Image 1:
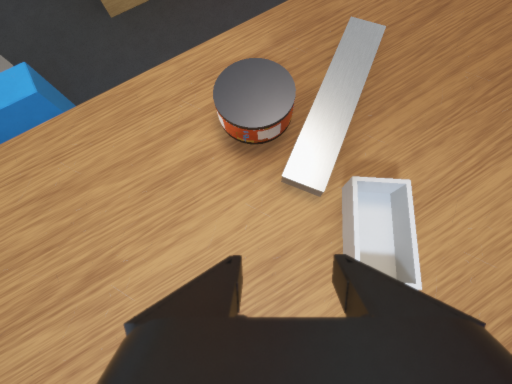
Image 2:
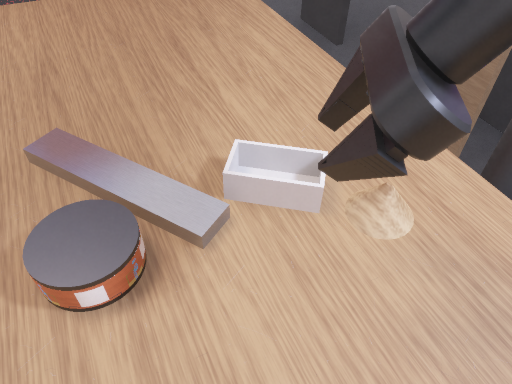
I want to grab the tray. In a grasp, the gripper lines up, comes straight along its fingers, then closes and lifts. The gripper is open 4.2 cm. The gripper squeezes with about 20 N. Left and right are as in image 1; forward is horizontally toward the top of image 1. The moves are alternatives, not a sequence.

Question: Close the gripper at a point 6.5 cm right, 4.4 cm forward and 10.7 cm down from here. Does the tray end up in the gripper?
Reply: Yes

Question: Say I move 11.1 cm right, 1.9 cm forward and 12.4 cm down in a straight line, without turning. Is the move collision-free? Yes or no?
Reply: No

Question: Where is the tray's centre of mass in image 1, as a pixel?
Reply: (374, 232)

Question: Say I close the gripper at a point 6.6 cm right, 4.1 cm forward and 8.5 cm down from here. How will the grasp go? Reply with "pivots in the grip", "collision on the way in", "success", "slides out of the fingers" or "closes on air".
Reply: closes on air

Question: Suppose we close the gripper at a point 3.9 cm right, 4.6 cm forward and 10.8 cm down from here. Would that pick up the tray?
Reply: No

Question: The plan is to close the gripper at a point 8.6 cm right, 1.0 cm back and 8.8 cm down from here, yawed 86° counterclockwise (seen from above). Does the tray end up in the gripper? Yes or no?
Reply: No

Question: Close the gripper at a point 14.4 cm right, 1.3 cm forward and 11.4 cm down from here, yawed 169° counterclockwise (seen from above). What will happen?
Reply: A finger hits the tray on the way in.

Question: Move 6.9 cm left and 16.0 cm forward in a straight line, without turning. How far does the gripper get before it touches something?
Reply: All the way

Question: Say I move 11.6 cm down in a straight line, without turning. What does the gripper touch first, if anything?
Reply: Nothing

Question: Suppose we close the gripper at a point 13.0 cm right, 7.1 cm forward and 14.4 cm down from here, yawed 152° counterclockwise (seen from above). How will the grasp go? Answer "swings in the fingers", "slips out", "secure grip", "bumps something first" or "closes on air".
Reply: bumps something first
